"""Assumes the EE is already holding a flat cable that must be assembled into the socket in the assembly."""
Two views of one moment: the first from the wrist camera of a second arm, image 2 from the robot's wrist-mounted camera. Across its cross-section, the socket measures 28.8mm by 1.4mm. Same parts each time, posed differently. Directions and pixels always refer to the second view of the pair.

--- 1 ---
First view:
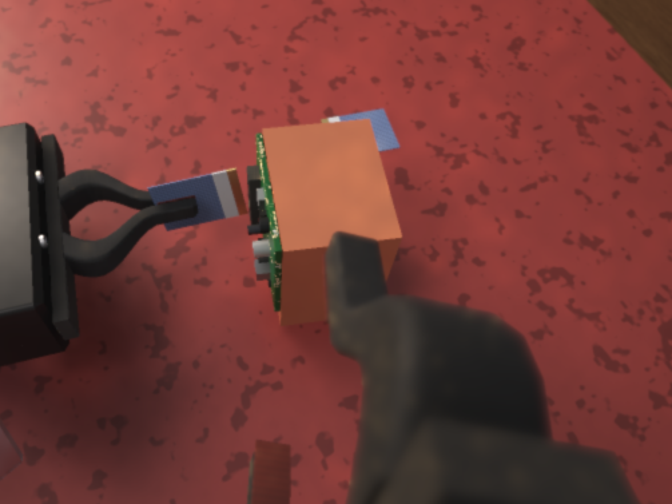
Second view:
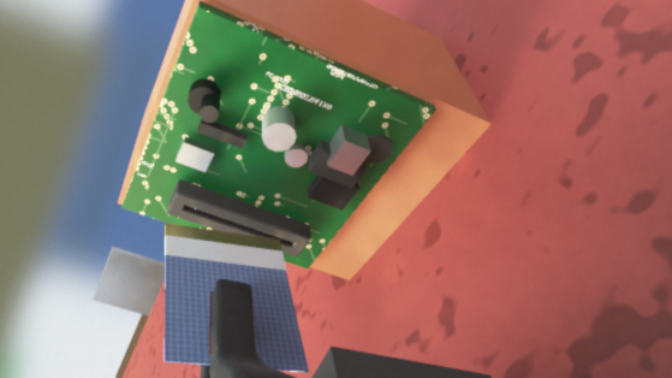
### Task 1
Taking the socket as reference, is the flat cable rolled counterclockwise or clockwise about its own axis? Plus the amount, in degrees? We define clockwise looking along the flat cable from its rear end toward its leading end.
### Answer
7.5 degrees counterclockwise
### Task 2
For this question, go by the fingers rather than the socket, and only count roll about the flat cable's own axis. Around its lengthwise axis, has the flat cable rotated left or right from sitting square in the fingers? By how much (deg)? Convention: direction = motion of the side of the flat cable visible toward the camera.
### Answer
0.6 degrees left
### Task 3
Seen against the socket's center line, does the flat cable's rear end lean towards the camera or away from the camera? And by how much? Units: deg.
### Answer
0.5 degrees towards
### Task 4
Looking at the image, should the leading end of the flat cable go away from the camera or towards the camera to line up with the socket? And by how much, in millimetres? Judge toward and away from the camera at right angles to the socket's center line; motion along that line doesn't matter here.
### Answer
0.4 mm away
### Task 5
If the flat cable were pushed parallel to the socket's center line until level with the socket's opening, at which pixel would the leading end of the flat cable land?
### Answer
(224, 225)

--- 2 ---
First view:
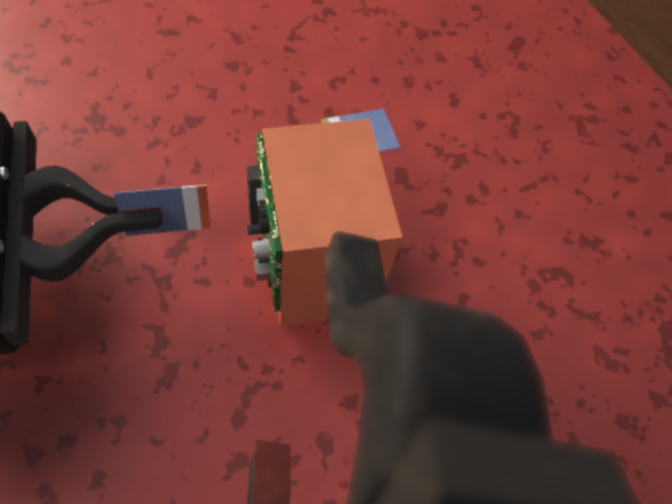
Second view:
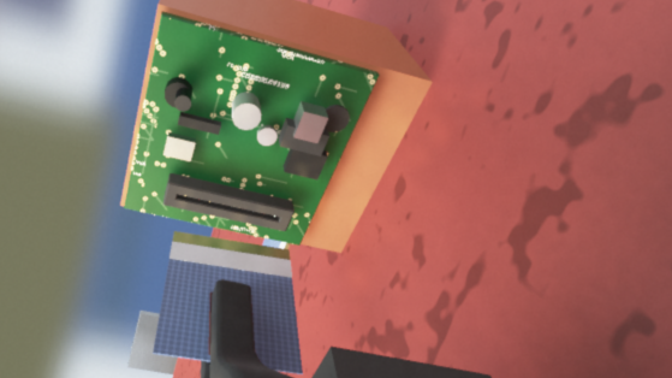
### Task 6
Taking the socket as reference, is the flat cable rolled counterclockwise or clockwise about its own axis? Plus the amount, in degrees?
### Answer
5.1 degrees counterclockwise
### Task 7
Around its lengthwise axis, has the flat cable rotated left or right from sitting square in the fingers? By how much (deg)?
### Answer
5.1 degrees left
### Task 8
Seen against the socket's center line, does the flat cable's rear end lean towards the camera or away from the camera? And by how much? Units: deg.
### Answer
0.9 degrees towards
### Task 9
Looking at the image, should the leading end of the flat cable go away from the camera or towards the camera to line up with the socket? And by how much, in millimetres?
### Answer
2.6 mm away
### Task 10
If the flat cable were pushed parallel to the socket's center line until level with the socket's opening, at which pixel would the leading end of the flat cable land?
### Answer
(230, 200)

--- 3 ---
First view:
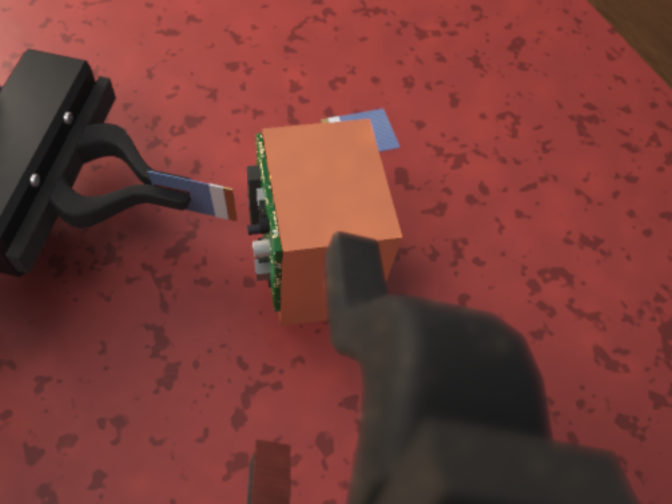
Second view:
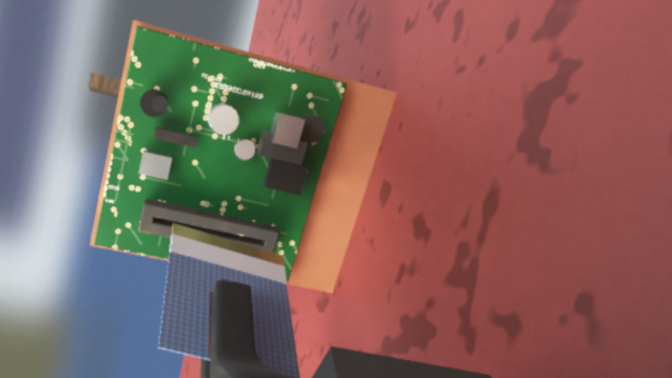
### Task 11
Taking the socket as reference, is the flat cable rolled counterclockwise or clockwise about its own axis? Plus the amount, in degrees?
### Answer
5.5 degrees clockwise
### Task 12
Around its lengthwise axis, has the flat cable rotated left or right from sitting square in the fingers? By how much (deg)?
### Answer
5.5 degrees right
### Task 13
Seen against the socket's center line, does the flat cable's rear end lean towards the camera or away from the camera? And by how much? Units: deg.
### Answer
18.7 degrees away
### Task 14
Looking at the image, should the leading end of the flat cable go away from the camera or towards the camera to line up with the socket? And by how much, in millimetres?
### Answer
1.7 mm towards
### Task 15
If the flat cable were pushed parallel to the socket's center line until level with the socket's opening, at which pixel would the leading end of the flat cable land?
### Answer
(226, 233)
